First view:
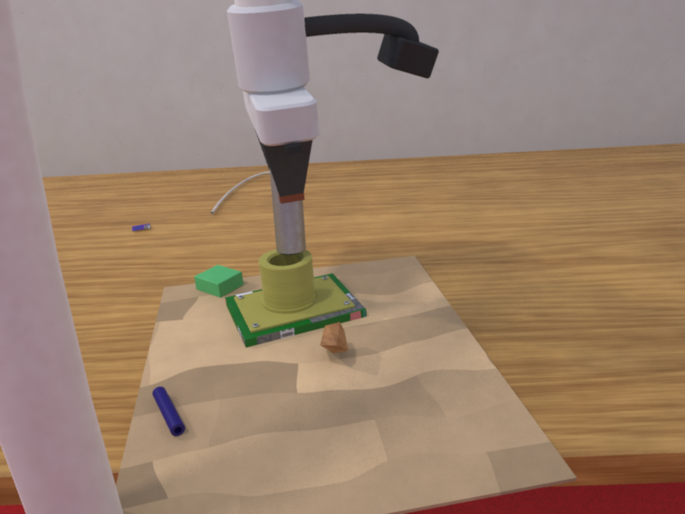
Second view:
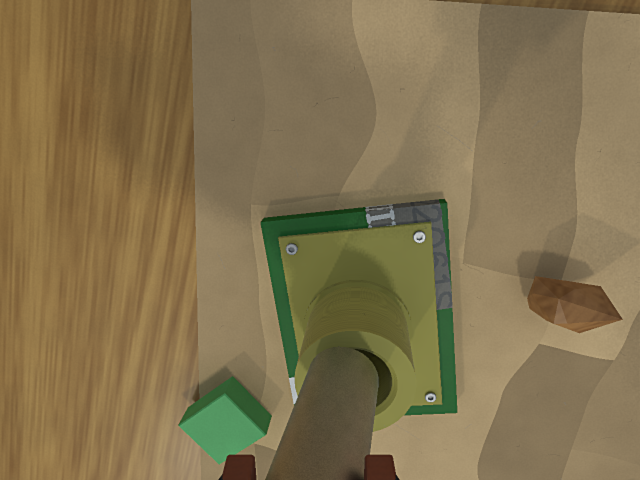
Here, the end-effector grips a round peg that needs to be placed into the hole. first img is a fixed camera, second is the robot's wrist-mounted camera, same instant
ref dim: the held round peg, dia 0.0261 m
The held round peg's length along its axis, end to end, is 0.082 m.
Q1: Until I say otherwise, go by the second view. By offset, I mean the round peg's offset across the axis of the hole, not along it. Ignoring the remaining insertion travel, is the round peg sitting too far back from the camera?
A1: No.
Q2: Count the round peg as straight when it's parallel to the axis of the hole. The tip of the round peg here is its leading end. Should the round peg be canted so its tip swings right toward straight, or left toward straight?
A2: Left
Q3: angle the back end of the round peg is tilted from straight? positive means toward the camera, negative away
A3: +2°
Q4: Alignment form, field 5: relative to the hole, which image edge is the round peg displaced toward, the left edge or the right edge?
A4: Left edge
